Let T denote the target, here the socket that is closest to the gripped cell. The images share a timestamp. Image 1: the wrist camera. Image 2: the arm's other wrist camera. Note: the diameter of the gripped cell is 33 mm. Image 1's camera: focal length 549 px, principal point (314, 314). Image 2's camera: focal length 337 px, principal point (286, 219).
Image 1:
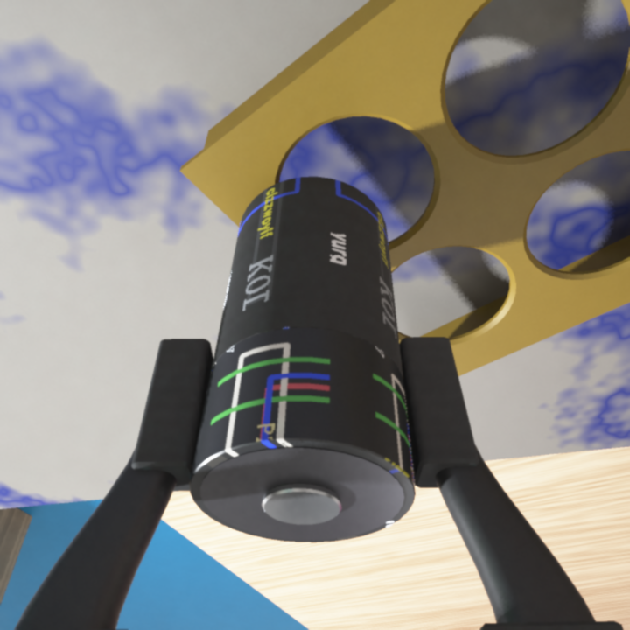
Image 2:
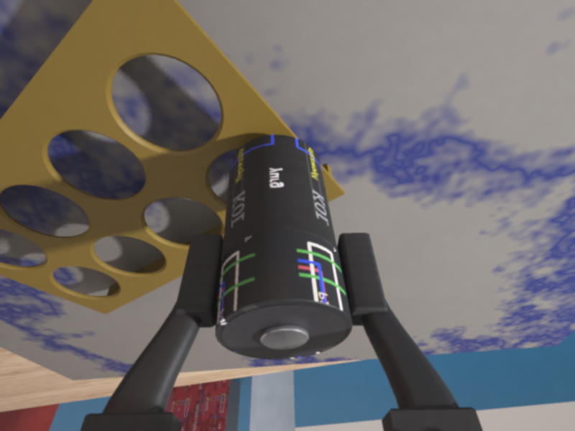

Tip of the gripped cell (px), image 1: (313, 239)
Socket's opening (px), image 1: (357, 193)
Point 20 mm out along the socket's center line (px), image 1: (364, 250)
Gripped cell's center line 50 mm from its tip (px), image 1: (304, 434)
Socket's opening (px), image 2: (251, 184)
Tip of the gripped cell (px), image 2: (275, 173)
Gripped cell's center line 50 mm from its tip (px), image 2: (282, 294)
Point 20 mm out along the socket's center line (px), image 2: (248, 223)
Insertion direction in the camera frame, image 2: [-0.02, -0.75, 0.66]
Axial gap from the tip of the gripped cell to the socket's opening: 4 mm
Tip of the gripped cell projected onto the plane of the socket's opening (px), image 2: (275, 165)
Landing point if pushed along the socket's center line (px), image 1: (312, 228)

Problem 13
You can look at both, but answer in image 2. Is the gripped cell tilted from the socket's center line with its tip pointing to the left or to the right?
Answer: Left

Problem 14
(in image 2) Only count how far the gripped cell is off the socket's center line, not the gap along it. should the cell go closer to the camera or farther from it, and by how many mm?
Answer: farther from the camera, 10 mm

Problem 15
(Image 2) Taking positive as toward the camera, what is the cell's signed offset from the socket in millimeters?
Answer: +10 mm

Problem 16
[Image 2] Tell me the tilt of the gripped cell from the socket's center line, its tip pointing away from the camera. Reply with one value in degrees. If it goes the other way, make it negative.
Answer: 1.7

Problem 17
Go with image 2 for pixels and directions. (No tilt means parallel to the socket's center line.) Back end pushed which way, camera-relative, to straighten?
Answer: Away from the camera.

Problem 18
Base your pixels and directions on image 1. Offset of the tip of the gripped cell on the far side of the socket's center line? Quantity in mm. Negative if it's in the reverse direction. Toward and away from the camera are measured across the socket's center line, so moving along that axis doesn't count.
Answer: 8

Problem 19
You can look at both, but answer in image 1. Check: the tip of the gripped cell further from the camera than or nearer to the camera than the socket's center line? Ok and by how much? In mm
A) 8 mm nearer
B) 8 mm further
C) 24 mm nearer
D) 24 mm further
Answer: B
